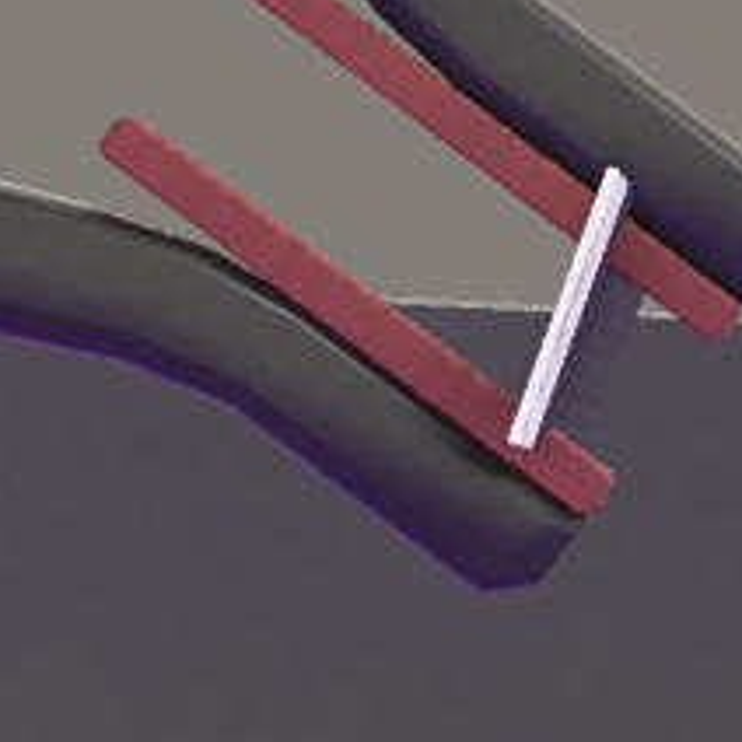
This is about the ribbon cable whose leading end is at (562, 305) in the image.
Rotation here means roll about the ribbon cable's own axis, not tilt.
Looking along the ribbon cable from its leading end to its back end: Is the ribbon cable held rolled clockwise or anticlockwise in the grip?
Anticlockwise

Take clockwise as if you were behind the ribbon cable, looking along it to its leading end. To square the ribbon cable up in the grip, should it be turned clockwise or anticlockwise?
Anticlockwise
